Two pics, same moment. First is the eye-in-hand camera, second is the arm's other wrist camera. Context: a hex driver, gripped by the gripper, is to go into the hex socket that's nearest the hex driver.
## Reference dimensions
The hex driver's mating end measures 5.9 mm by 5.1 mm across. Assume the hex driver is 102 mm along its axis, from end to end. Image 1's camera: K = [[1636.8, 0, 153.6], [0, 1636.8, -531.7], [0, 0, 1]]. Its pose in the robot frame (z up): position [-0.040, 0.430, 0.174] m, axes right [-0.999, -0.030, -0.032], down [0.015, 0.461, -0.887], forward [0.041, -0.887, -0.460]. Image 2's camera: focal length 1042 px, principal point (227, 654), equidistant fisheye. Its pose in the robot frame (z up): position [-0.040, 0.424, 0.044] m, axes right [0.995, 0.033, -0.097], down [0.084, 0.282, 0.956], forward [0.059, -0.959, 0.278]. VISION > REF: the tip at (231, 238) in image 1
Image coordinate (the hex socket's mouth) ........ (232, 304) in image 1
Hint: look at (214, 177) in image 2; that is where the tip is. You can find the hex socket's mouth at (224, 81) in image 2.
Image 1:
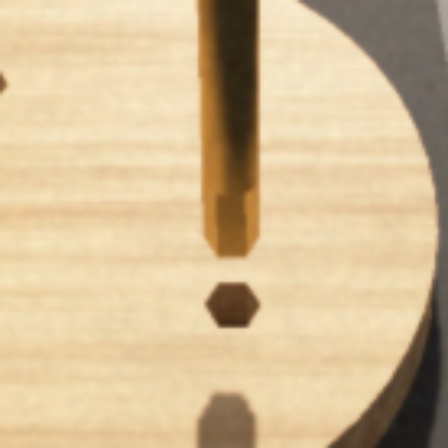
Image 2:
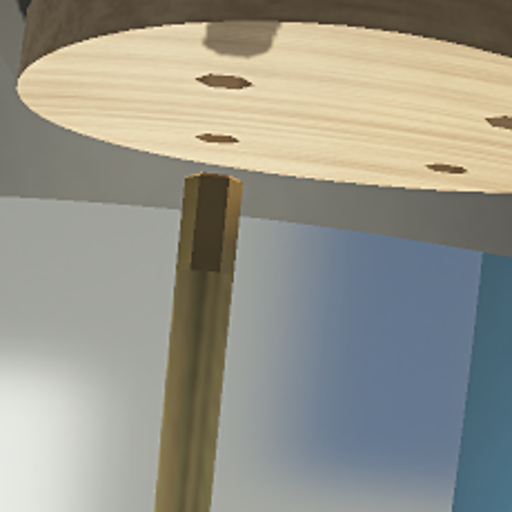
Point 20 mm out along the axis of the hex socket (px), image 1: (230, 174)
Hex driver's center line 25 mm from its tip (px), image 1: (229, 63)
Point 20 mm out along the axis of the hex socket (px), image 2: (205, 270)
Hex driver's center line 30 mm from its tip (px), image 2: (185, 467)
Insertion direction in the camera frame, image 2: [0.10, -0.96, -0.28]
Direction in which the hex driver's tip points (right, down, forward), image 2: [0.10, -0.96, -0.28]
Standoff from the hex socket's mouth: 10 mm
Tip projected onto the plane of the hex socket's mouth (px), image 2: (224, 82)
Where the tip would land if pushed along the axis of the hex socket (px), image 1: (232, 303)
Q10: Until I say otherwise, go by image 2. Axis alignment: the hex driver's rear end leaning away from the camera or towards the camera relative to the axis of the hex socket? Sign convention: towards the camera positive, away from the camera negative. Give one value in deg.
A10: 0
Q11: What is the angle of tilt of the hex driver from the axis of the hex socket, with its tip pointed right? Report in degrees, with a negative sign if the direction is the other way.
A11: 0
